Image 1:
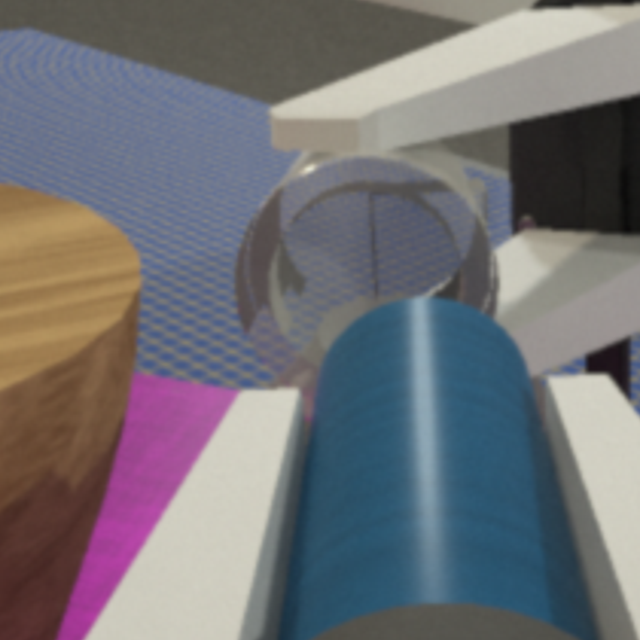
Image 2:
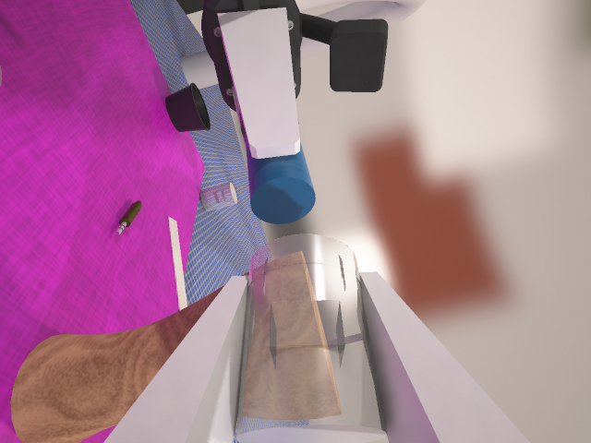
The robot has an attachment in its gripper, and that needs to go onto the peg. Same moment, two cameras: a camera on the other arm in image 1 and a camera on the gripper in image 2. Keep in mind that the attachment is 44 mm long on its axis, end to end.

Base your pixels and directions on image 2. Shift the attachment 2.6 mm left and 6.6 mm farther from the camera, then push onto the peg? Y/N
No. That move goes the wrong way. Swing the attachment's back end 7.3 deg right, pivoting on its leading end. Shift the attachment 2.6 mm left and 6.6 mm closer to the camera. Then slide it straight on.
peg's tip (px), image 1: (423, 396)
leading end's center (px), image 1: (366, 287)
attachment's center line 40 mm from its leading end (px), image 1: (376, 222)
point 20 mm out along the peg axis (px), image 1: (419, 317)
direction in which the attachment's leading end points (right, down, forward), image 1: [-0.01, 0.22, -0.97]
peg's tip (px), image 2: (283, 202)
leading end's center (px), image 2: (303, 266)
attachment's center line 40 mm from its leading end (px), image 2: (310, 415)
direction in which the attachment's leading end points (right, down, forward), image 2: [-0.02, -0.75, 0.66]
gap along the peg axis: 22.9 mm
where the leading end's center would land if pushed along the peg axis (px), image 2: (292, 213)
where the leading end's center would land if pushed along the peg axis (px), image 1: (360, 373)
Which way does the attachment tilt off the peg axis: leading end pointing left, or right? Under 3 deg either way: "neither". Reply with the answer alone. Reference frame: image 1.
neither
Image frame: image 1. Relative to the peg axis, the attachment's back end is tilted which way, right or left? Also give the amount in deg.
right, 0.7 deg
